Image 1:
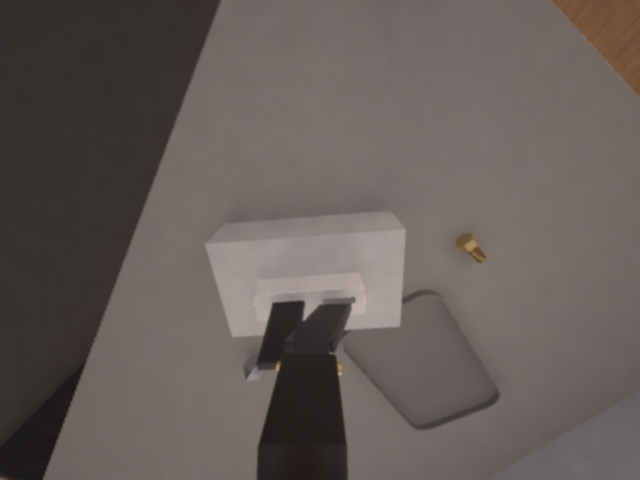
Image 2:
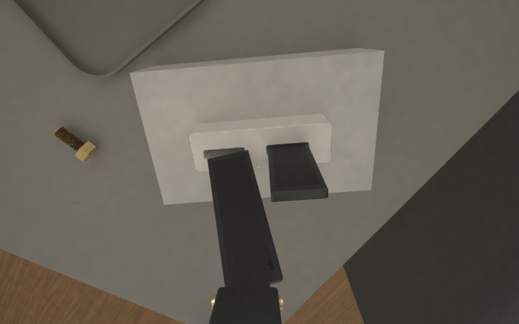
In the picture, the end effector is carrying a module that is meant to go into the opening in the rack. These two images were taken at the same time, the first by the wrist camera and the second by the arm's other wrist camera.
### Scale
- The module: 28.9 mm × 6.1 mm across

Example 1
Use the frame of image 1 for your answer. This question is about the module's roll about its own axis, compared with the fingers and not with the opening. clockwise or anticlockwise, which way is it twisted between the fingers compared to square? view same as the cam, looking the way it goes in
anticlockwise
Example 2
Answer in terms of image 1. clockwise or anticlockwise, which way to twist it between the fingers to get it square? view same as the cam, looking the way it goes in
clockwise
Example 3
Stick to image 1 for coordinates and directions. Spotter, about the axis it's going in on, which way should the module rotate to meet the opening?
Clockwise
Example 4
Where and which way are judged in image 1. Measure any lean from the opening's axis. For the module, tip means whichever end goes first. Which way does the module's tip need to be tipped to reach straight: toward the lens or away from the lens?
Toward the lens, by 26°.
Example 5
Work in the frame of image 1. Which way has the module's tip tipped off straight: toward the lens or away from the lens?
Away from the lens, by 26°.
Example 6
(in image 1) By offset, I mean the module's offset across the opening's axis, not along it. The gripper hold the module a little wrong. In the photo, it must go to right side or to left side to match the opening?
Right side
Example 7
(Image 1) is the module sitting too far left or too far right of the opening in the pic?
too far left
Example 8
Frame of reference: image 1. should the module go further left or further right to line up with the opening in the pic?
further right
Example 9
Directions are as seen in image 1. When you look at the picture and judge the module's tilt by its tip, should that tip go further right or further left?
The tip should go further left.
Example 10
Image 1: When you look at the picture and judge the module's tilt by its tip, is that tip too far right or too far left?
The tip is too far right.
